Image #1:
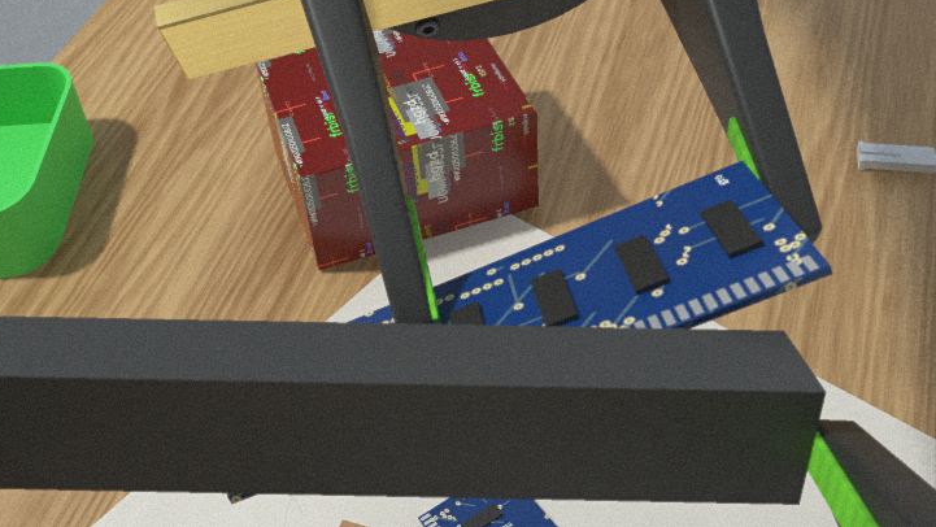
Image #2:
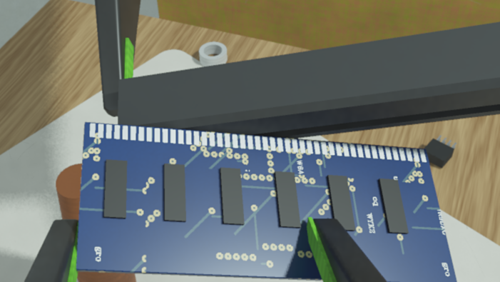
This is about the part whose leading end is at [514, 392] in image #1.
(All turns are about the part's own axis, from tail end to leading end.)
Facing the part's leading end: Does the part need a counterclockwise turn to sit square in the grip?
No
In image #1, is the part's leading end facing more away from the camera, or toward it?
Toward
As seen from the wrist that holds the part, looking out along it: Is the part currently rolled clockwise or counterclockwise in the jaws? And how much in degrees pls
11° clockwise
